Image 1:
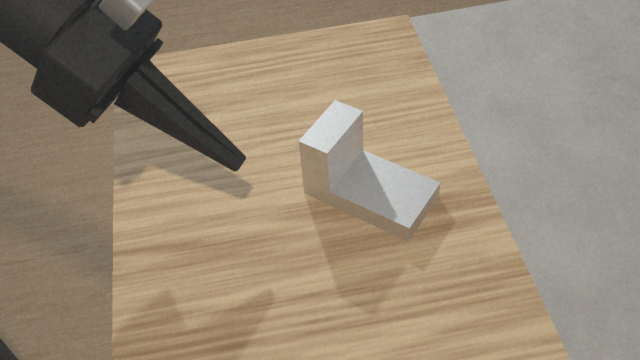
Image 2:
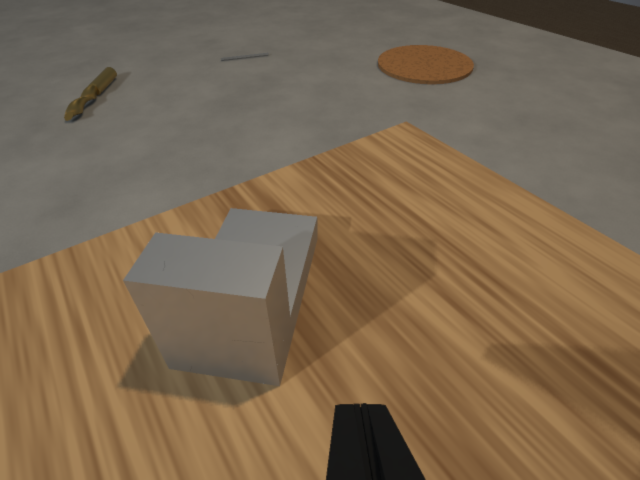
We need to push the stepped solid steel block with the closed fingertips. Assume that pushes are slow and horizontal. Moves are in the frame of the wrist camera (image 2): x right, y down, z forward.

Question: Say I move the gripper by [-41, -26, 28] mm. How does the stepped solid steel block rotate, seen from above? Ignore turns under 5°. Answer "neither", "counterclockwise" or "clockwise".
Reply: neither

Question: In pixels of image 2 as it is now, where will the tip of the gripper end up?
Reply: [240, 307]
